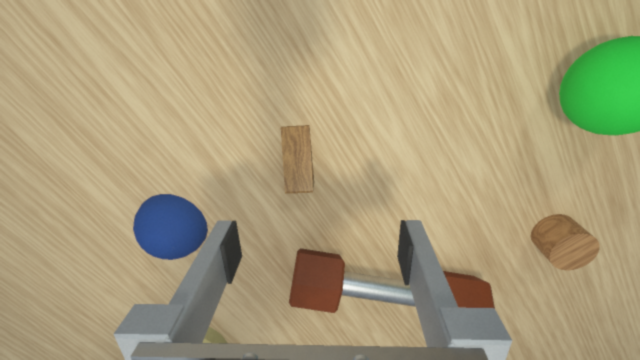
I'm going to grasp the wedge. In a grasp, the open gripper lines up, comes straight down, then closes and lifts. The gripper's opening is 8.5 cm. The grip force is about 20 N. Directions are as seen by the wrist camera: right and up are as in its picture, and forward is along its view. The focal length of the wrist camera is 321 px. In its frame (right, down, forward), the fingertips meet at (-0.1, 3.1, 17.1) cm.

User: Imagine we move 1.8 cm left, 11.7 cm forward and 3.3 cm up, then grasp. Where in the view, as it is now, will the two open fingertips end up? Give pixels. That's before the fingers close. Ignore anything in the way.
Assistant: (252, 178) and (346, 177)

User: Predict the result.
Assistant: It's held firmly, and lifts cleanly.

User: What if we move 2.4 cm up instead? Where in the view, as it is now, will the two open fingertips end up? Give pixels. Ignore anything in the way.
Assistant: (239, 194) and (398, 193)

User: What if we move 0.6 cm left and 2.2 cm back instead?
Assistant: (215, 246) and (397, 247)

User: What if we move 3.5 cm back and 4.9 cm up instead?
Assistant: (219, 139) and (418, 136)

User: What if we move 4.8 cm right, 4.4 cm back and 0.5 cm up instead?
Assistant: (331, 245) and (549, 246)
